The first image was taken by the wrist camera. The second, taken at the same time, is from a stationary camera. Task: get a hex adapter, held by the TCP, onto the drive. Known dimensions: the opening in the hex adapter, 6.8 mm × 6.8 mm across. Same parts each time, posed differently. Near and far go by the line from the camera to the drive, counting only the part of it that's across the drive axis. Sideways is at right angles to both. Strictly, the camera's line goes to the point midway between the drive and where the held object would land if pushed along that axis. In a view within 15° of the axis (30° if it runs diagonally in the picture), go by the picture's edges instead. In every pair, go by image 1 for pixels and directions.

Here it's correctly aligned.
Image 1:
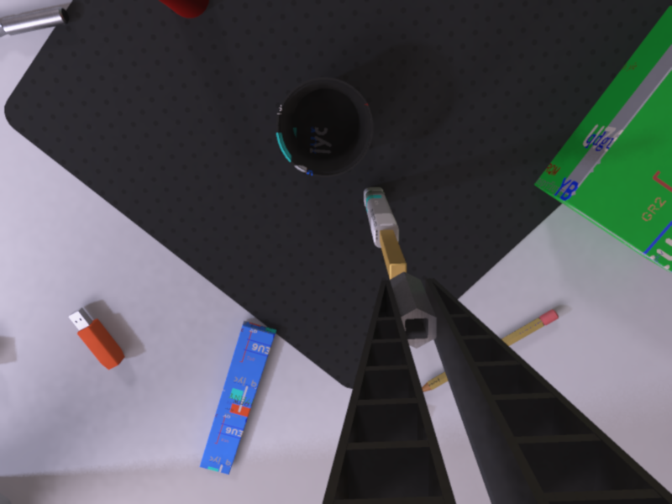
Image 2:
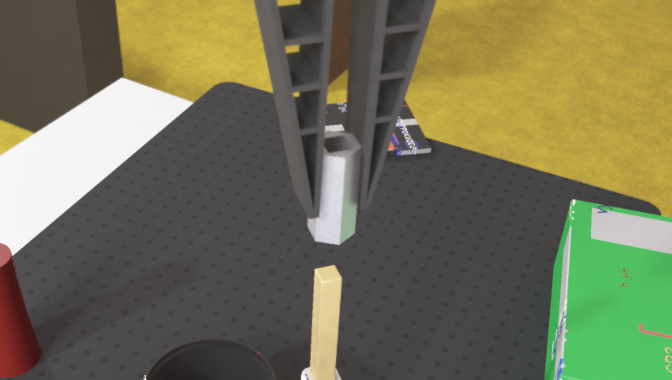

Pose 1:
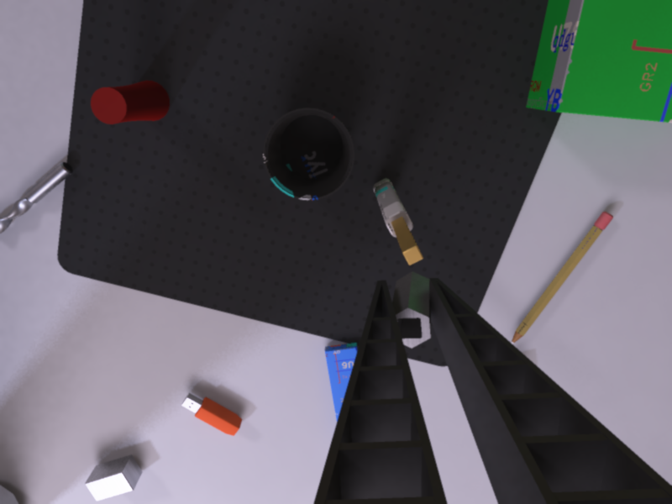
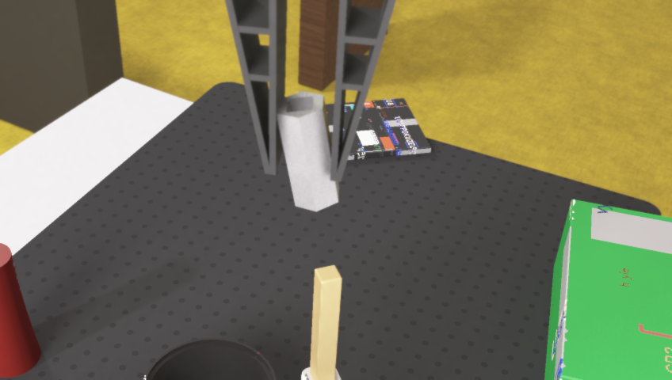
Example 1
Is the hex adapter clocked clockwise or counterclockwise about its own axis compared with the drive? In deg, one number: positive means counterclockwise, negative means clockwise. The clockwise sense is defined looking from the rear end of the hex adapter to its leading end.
-22
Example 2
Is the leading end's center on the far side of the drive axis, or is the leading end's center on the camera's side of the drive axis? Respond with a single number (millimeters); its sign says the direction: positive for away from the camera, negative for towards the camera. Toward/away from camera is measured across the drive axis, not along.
+0.3
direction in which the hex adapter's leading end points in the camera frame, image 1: [0.19, -0.33, 0.92]
